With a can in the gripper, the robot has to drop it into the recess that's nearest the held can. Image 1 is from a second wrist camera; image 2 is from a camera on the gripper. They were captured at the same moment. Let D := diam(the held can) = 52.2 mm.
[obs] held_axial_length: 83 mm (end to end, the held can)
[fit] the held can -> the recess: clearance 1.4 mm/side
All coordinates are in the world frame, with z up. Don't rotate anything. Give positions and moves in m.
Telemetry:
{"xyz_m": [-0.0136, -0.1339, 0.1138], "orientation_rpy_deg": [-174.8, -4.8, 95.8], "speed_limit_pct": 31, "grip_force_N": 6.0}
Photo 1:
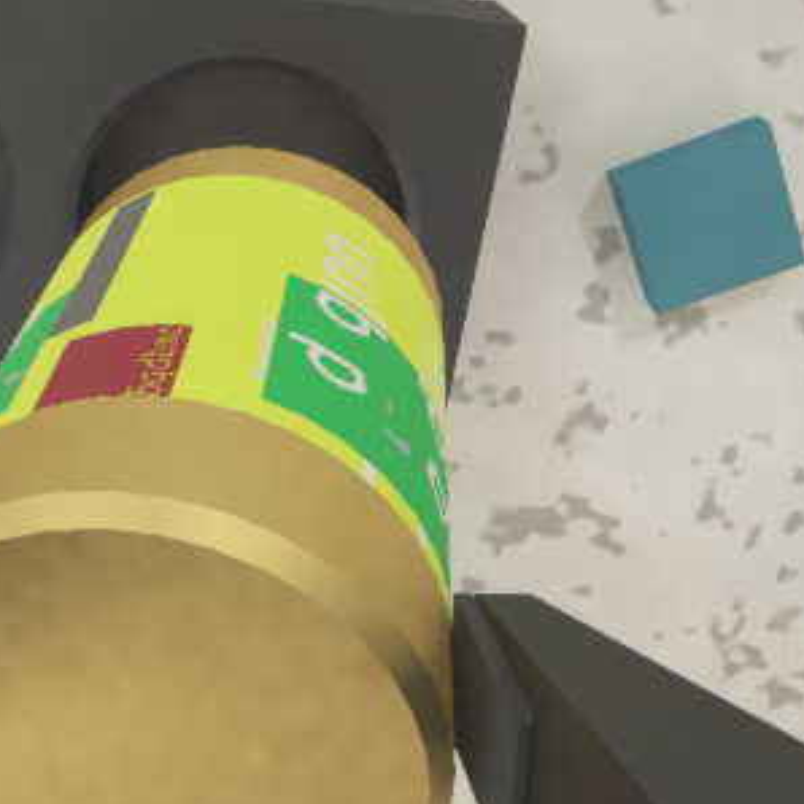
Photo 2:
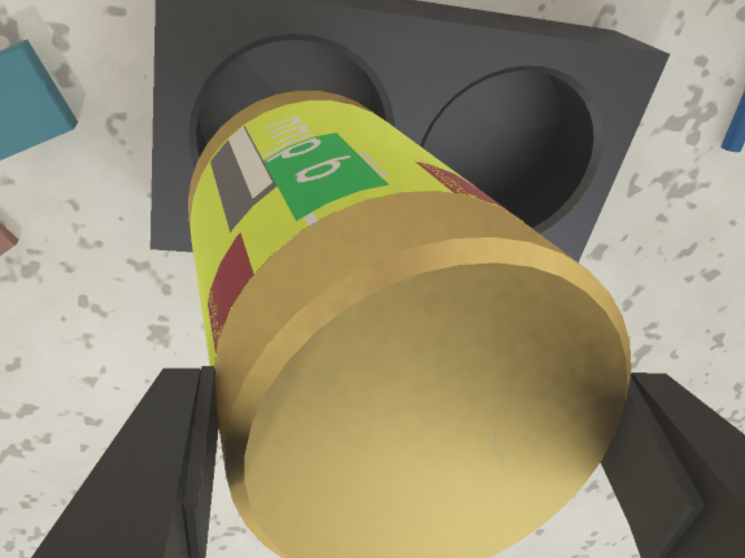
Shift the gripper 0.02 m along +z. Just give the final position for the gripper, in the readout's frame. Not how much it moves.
[-0.0136, -0.1339, 0.1338]

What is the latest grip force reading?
6.0 N
